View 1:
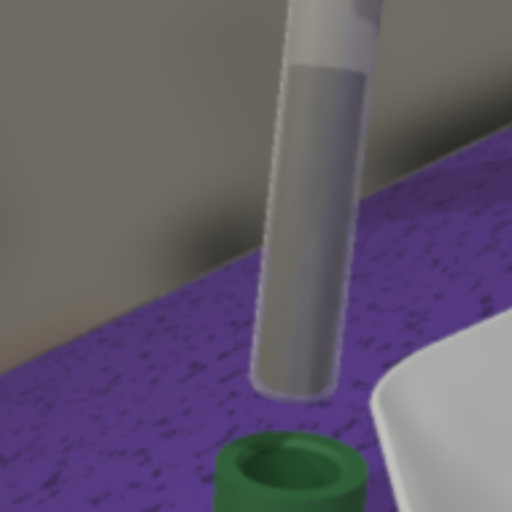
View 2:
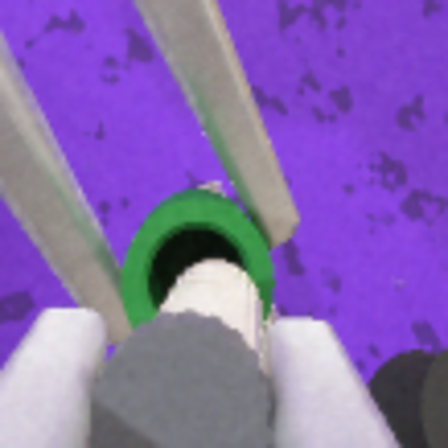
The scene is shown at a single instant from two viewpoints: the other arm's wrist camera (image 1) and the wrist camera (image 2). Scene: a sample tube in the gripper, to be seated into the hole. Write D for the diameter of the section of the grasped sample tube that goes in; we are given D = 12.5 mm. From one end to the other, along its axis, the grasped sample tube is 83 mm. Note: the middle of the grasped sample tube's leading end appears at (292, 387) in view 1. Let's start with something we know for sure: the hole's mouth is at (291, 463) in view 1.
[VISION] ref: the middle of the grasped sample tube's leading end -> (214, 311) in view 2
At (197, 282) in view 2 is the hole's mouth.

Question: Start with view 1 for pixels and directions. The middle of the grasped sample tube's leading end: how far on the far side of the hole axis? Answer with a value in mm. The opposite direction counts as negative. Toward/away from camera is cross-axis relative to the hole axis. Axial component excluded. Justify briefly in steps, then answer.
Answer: Tip at (292, 387), hole at (291, 463)
Gap along the axis ≈ 9.8 mm
Pushed straight in, it lands at (288, 451)
Its miss has a component of 10.8 px to the far side
Scale that way ≈ 3.14 px/mm
Offset = 10.8 / 3.14 = 3.4 mm
Final answer: +3.4
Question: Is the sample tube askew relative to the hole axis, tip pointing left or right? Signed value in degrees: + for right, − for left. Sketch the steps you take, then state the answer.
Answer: Tip at (292, 387)
50 mm back along its center line: (331, 39)
If it were straight, that would be at (314, 37)
The difference has a component of 17.5 px right
At about 7.3 px/mm, that's 17.5 / 7.3 = 2.4 mm
Its tail end leans asin(2.4 / 50) = 3° that way, so its tip points left
Final answer: -3
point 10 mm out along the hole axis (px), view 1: (296, 395)
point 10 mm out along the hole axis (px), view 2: (197, 289)
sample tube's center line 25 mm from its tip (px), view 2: (207, 336)
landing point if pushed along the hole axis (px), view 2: (214, 303)
